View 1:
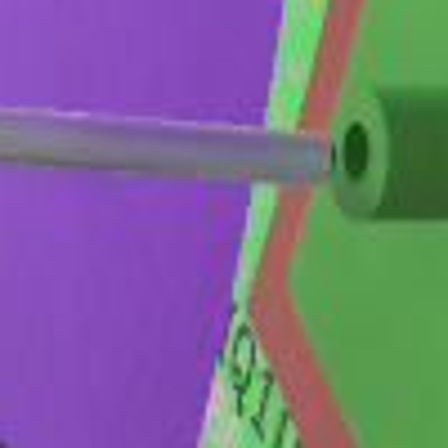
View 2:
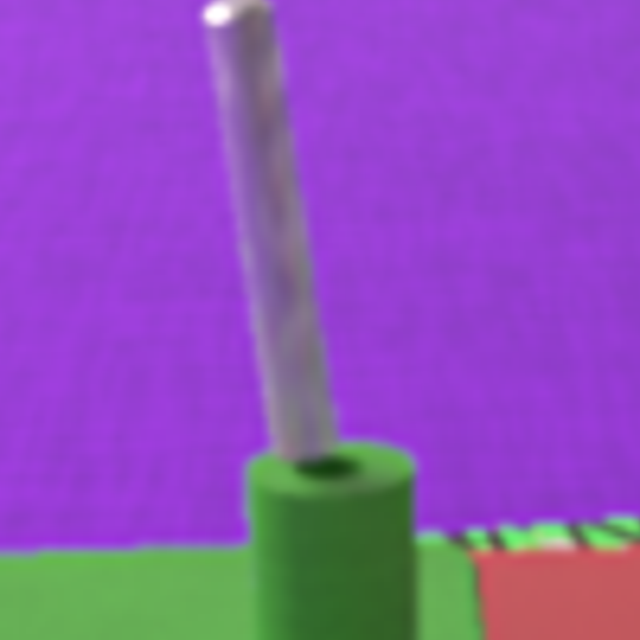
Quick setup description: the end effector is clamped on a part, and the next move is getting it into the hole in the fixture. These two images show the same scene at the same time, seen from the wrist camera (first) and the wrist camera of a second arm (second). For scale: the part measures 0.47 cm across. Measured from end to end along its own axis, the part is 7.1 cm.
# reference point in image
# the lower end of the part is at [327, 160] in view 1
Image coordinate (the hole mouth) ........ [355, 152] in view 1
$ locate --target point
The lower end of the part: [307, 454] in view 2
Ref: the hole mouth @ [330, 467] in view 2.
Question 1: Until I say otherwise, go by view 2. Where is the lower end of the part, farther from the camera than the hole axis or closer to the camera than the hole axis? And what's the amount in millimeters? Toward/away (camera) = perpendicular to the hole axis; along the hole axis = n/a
1.8 mm closer
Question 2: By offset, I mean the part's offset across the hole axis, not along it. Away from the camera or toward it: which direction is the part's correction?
Away from the camera.
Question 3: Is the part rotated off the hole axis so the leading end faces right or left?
right
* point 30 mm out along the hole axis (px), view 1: [17, 153]
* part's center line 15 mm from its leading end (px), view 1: [163, 147]
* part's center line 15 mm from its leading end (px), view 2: [275, 247]
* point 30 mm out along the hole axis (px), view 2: [314, 46]
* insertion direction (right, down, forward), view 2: [0.05, 0.95, 0.30]
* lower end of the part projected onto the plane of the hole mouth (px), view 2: [308, 477]
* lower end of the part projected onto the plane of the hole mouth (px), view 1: [344, 160]
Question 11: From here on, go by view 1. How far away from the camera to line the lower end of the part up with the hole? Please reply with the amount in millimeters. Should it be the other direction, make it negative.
-2.3
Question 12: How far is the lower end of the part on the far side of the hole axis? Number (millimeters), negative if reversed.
+2.3
